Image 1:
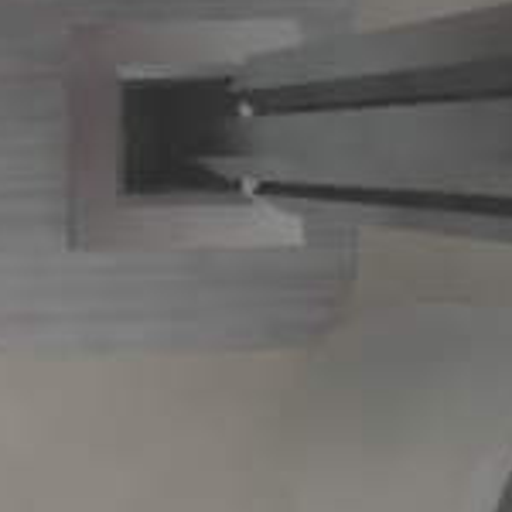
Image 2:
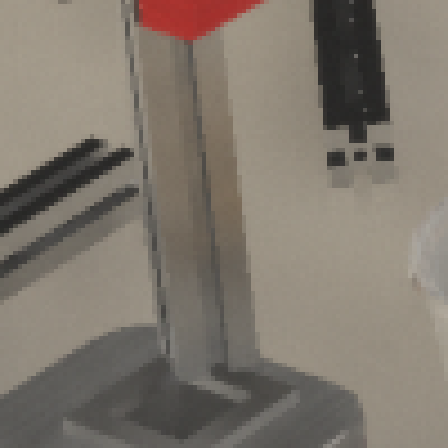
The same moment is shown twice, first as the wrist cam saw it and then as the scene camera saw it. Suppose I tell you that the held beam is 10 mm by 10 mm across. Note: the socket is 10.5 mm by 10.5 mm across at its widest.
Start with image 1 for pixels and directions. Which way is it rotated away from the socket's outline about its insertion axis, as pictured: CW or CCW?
CW
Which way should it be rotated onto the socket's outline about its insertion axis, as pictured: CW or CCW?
CCW
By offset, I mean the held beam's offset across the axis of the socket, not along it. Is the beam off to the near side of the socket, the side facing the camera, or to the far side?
far
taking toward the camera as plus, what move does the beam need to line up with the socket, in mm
+5.6 mm
